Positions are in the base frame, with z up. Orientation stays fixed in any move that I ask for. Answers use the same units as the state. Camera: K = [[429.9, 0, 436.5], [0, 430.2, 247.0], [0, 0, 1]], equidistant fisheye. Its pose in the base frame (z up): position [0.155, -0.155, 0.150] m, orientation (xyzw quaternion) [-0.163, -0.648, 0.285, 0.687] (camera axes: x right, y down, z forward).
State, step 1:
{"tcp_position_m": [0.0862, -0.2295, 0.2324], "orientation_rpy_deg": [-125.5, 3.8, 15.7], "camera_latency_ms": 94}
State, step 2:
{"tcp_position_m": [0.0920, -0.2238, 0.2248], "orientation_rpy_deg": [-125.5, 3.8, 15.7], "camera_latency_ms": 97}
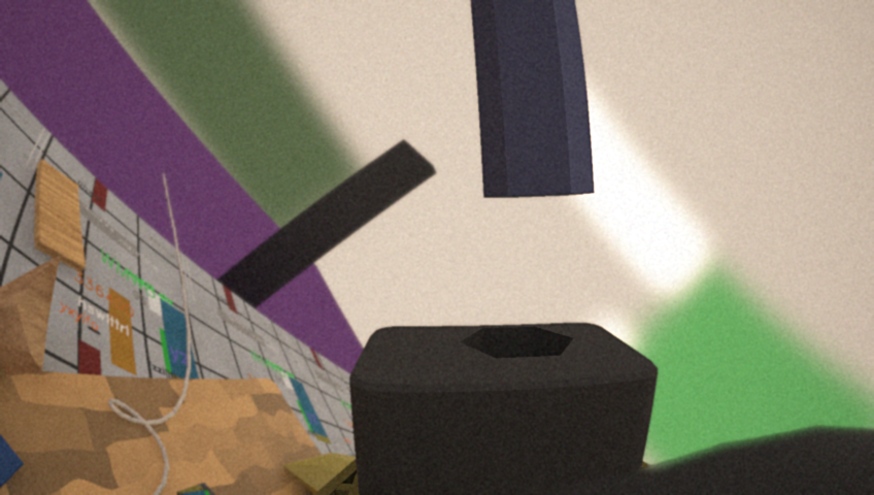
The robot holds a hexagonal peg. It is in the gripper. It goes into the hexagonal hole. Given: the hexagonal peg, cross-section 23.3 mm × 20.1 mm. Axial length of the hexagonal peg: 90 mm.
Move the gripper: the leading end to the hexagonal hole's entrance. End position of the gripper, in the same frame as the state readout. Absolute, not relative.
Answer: [0.0861, -0.2030, 0.2038]
